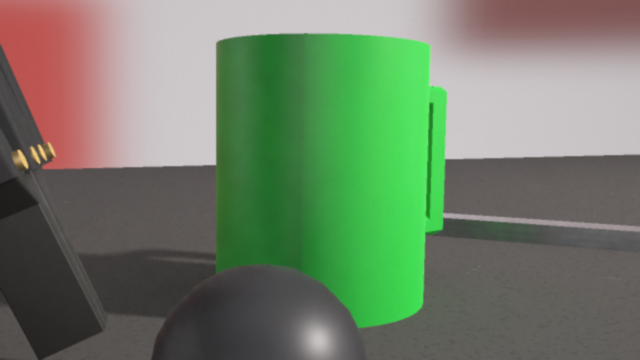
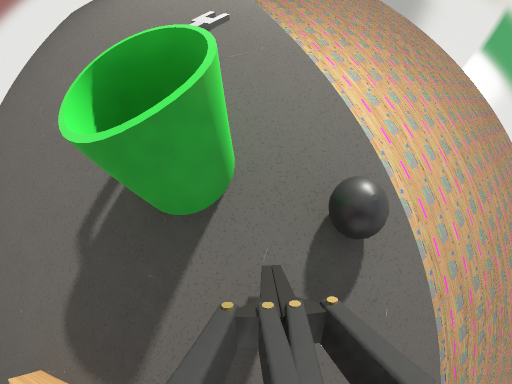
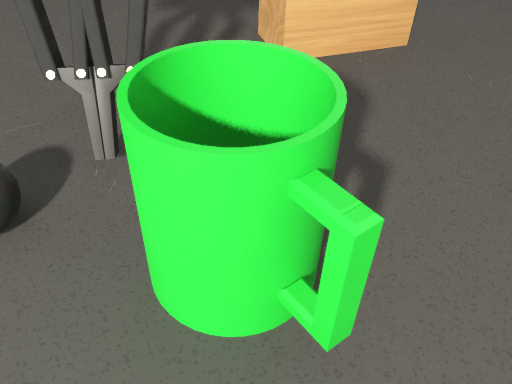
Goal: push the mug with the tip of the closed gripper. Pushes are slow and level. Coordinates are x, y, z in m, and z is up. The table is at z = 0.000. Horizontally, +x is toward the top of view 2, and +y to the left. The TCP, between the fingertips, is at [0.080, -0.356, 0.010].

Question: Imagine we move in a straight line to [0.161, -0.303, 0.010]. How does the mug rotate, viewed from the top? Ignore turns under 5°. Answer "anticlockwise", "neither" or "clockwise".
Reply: anticlockwise

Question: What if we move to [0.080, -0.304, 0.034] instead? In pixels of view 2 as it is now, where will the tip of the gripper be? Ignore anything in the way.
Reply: [170, 276]

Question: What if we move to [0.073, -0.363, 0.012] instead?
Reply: [283, 288]

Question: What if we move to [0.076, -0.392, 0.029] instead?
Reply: [340, 282]
